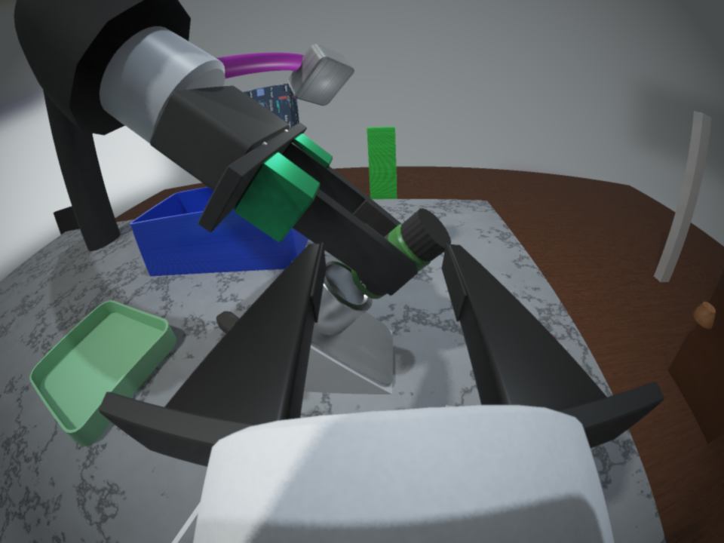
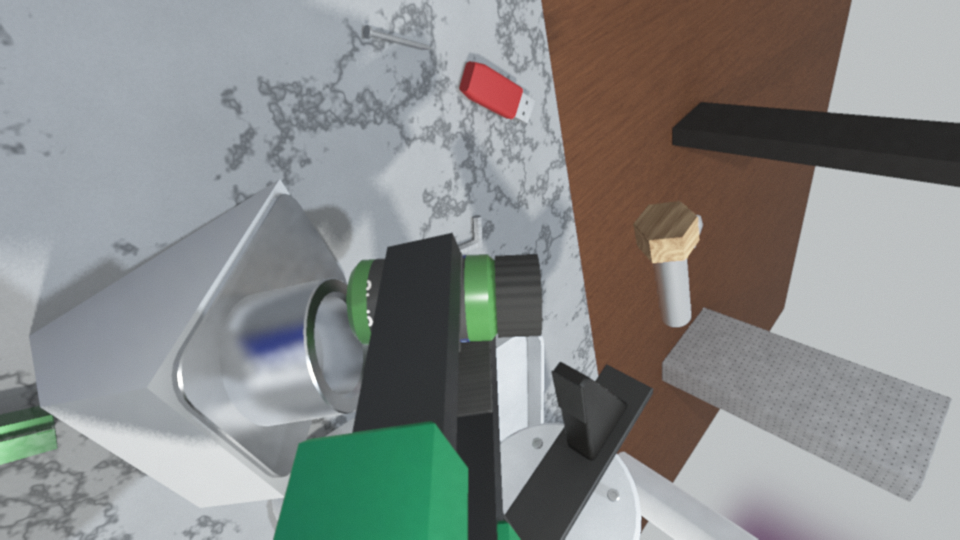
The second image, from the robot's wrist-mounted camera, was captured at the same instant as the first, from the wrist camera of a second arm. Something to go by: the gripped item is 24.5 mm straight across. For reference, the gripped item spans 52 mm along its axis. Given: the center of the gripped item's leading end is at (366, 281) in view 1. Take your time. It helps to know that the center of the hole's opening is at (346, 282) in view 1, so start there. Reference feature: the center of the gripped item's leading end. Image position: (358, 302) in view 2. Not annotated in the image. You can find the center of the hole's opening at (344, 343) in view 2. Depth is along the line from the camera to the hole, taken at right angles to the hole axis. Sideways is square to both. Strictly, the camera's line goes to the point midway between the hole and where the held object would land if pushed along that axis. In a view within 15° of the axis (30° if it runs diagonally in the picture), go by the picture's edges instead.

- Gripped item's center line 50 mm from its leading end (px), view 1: (432, 230)
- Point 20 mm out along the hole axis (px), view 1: (370, 258)
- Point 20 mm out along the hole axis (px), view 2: (410, 331)
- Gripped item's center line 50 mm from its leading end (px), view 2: (532, 295)
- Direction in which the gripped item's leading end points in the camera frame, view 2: [-1.00, 0.04, 0.05]
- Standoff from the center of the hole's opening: 5 mm
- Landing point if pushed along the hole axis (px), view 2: (343, 305)
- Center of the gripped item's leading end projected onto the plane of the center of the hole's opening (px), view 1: (361, 286)
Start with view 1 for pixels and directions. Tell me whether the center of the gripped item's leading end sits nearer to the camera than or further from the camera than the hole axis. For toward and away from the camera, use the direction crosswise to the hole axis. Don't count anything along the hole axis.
Further
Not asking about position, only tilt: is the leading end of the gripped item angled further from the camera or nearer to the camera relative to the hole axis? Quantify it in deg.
Further, 11 deg
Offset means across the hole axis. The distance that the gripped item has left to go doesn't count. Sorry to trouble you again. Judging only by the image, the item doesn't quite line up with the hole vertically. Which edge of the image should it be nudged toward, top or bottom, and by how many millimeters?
Top, 7 mm
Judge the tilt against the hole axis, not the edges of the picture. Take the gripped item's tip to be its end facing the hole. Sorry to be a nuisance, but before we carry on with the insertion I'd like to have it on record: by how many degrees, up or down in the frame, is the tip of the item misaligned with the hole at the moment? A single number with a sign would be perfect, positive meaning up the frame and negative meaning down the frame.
+4°
